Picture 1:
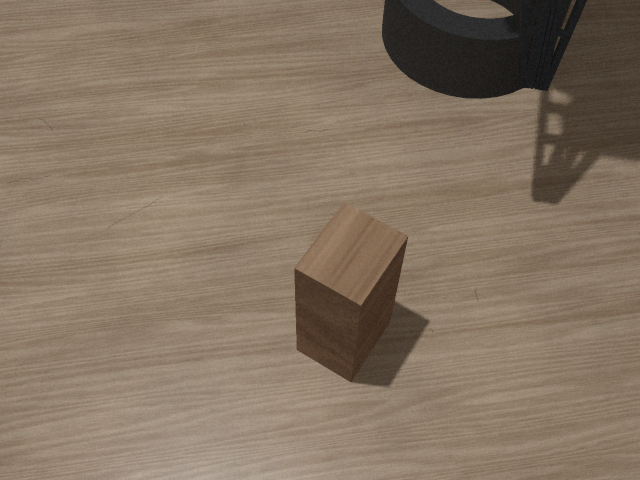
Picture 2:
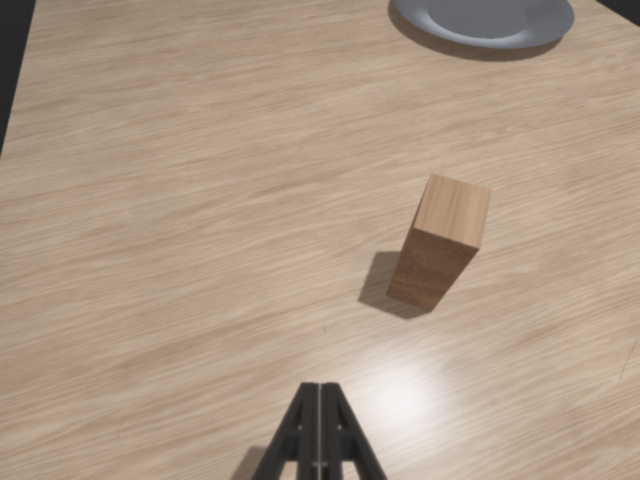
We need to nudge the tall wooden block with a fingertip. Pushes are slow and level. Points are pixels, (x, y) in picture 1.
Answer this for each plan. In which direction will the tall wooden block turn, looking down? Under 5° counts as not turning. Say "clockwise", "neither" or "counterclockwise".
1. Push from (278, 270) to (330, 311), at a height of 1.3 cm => neither
